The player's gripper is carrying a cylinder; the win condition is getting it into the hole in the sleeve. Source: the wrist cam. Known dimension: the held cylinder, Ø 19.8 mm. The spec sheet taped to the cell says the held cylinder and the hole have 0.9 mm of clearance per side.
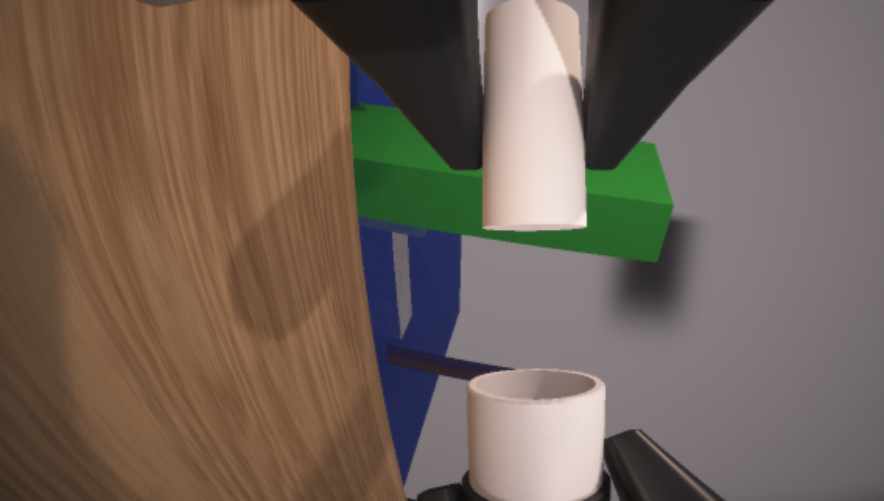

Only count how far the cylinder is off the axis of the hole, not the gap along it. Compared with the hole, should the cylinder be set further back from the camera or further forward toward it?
Further forward
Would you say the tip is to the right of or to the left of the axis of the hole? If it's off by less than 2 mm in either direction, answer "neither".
neither
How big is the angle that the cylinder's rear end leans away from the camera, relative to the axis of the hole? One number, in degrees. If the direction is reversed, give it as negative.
-1
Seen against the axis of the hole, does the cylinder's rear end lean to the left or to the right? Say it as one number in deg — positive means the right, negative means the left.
-1
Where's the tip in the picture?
(534, 227)
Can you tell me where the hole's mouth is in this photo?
(535, 383)
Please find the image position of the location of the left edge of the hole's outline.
(476, 382)
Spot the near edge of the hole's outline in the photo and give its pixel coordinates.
(535, 399)
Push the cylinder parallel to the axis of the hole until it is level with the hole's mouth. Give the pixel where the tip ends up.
(534, 377)
